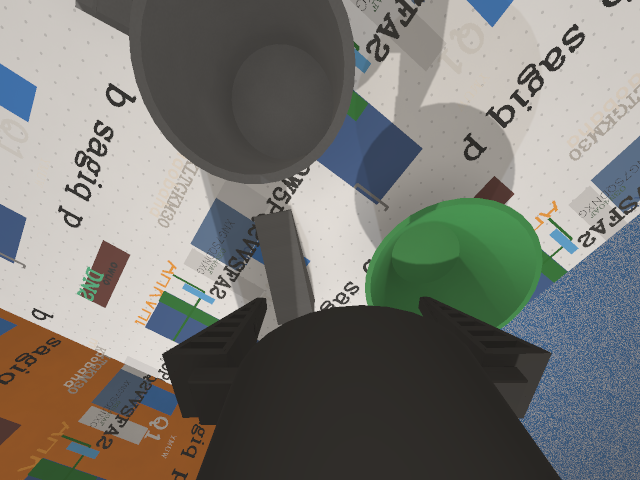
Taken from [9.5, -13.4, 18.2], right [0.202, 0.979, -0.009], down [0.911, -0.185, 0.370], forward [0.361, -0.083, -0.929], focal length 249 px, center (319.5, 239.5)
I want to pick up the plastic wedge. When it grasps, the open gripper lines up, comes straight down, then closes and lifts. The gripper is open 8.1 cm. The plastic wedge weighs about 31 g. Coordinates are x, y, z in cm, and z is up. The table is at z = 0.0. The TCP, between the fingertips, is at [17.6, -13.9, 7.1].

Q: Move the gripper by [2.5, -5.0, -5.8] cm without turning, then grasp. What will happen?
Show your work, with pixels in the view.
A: Open fingertips: [231, 294] and [331, 294]
Their height above the table: 1.3 cm
Way in: clear.
The fingers overlap it by 1.0 cm from their tips.
Width at the pads: 2.9 cm
Once gripped, the pads press on it about 5° from head-on.
Weight: about 31 g
Center of mass: [288, 277], 1.3 cm horizontally from the middle of where it's gripped
The pads can hold that.
Answer: It's held firmly, and lifts cleanly.

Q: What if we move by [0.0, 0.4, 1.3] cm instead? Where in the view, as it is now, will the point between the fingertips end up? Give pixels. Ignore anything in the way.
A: [351, 317]

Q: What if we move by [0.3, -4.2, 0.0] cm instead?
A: [268, 319]
